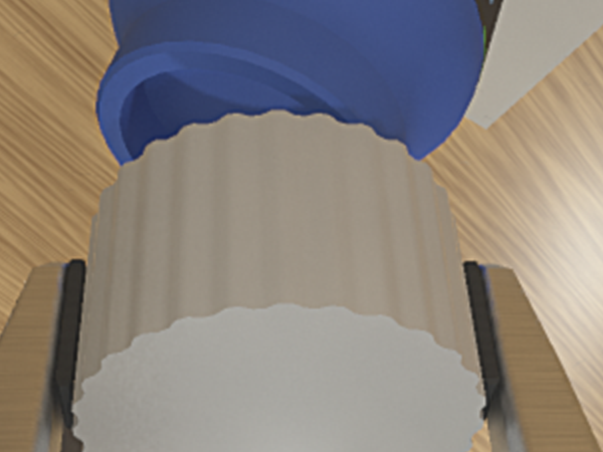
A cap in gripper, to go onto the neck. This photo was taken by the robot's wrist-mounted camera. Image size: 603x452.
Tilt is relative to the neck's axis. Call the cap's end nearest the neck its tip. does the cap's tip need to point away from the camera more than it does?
no

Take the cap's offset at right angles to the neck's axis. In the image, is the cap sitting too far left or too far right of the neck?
Right

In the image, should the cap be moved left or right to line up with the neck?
Left

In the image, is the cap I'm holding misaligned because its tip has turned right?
No

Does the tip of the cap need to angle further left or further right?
Further right

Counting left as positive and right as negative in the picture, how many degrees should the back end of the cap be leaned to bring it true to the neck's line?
17°
